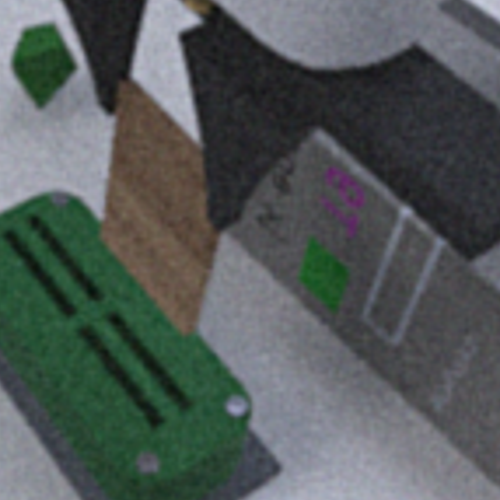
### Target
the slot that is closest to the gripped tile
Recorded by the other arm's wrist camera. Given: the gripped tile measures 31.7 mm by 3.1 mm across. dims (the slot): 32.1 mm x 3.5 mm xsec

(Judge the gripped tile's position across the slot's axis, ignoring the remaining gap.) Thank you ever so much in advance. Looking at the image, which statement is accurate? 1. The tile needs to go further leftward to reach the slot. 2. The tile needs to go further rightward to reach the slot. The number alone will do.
2

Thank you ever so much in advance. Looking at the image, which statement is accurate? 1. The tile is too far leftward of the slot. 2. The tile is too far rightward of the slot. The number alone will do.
1

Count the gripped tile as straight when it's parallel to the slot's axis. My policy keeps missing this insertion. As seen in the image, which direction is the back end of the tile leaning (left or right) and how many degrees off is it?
Right, 4 degrees

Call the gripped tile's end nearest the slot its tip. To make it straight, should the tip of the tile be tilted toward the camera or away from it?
The tip should be tilted 4° away from the camera.

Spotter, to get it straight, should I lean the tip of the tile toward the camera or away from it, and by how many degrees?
Away from the camera, 4°

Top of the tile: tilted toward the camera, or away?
Away

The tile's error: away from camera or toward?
Away from the camera.

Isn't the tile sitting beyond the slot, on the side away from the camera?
Yes
